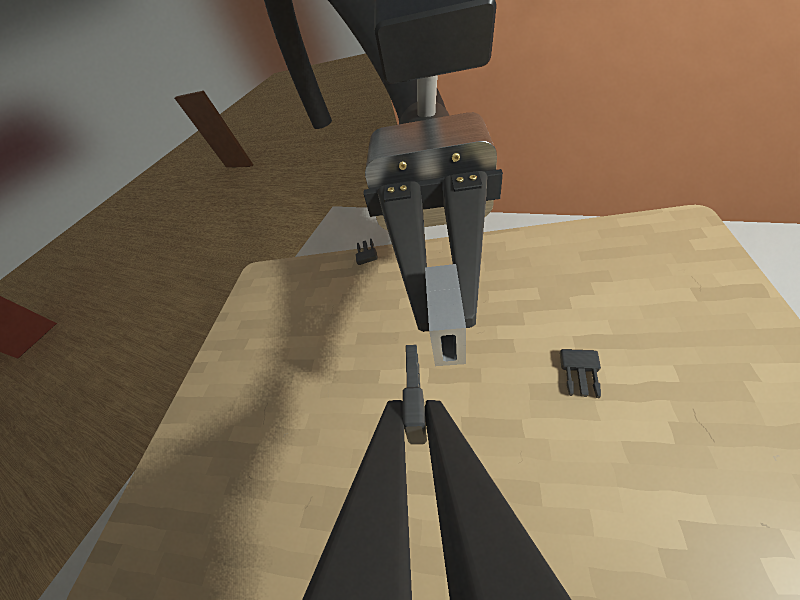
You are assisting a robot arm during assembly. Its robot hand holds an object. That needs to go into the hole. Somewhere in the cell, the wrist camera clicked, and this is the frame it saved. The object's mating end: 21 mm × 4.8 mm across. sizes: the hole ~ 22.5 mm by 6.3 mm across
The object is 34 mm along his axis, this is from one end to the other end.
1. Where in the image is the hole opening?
(449, 348)
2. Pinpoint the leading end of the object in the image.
(412, 355)
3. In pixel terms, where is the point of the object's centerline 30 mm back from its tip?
(415, 424)
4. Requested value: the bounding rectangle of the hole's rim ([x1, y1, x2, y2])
[440, 334, 456, 361]
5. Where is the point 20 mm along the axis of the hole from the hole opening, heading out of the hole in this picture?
(454, 393)
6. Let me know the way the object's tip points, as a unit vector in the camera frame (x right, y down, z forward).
[-0.01, -0.77, 0.64]
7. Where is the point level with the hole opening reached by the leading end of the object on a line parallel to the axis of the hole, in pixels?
(412, 355)
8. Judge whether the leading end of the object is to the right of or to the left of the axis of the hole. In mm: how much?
Left, 16 mm
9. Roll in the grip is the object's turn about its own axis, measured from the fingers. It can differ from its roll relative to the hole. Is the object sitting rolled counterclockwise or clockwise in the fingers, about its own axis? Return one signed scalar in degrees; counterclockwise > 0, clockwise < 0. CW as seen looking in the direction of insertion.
7
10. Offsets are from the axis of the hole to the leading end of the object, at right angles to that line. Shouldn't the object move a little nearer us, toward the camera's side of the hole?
Yes
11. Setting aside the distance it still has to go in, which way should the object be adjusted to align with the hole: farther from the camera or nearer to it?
Nearer
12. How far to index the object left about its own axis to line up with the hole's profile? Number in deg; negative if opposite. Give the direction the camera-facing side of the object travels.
3
